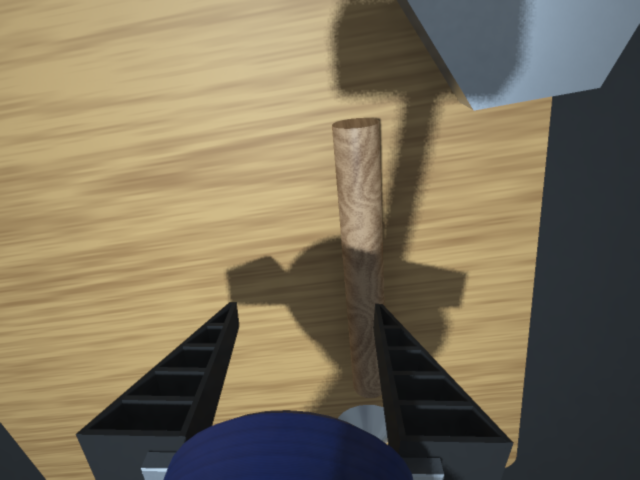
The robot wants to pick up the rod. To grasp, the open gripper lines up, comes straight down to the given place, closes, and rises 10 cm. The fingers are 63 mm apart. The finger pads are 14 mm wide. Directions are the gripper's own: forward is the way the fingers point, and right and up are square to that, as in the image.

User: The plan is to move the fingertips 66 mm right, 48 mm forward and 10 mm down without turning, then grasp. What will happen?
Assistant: A finger hits the rod on the way in.

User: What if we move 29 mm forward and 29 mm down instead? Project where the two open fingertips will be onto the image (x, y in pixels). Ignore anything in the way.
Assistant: (253, 322) and (365, 324)

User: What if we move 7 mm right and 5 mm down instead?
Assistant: (253, 322) and (388, 324)
